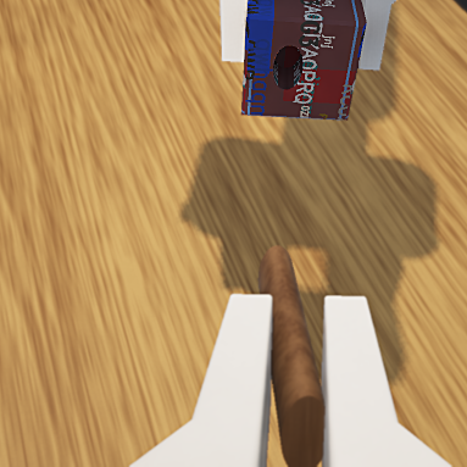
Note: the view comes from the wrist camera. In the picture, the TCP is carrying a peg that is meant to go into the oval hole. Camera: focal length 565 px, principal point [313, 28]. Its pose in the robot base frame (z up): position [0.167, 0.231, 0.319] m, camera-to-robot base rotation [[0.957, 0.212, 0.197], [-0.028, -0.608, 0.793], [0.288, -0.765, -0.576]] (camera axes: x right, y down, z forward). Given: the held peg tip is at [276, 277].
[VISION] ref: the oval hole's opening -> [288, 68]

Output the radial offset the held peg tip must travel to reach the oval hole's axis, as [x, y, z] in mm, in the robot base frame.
[4.2, -0.3, -3.4]
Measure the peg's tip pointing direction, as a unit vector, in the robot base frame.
[-0.06, 0.93, -0.37]
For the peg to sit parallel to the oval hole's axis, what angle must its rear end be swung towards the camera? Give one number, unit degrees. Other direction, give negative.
-16
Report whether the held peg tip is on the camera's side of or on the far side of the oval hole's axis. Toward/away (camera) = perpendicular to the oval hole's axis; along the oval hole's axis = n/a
Camera's side
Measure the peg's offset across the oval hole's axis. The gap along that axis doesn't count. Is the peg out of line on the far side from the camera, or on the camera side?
On the camera side, 4.4 mm.
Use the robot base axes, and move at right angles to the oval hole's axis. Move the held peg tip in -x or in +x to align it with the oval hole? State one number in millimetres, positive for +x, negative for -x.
+4.2
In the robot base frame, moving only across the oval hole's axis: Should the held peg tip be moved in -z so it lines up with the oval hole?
Yes
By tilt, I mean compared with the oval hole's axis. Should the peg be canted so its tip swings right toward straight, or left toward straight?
Right
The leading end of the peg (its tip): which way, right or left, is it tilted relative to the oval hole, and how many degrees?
Left, 8°
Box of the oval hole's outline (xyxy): [273, 46, 303, 89]
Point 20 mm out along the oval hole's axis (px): [289, 114]
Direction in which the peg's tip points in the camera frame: [-0.19, -0.29, 0.94]
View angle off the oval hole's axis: 37°
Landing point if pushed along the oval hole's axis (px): [277, 56]
